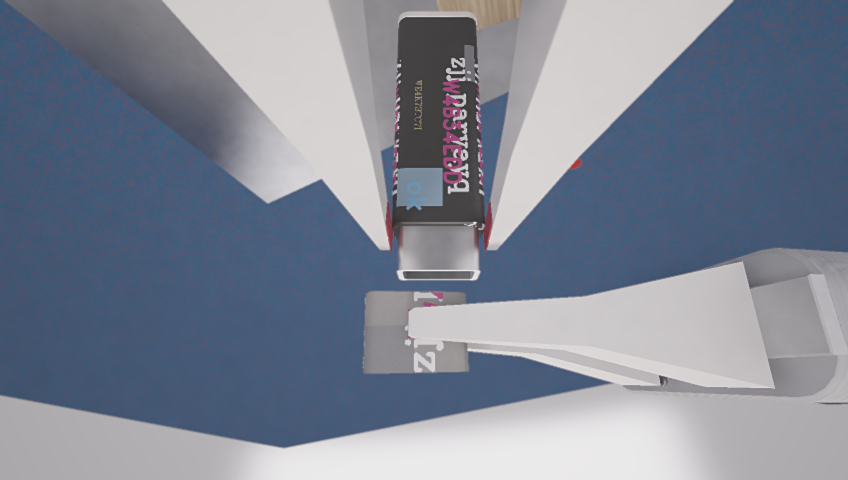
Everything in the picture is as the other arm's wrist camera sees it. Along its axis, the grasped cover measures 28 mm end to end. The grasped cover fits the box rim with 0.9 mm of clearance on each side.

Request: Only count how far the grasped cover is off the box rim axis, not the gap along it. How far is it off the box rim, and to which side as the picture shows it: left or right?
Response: 9 mm to the left
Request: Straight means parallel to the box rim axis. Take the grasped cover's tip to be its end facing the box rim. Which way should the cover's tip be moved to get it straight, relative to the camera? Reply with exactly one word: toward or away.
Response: away
